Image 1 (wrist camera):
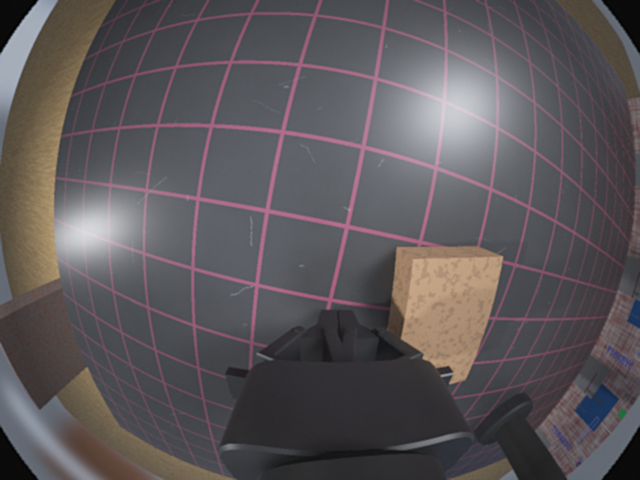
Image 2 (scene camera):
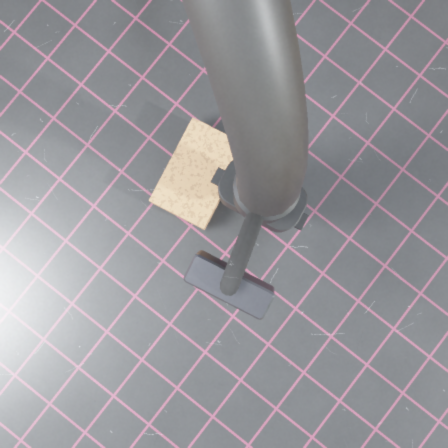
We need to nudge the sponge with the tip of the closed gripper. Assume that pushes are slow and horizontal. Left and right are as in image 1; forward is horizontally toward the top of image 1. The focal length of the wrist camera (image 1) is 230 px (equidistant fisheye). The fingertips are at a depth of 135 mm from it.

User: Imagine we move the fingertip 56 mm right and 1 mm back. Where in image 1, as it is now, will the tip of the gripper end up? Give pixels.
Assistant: (420, 318)

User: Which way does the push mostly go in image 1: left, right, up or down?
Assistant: right

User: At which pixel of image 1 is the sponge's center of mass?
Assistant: (438, 323)

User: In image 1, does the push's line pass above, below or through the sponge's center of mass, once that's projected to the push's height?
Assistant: Through it

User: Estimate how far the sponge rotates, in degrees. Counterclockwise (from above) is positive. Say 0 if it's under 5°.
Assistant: 0

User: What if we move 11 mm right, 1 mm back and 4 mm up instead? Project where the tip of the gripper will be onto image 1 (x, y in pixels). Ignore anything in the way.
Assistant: (355, 327)
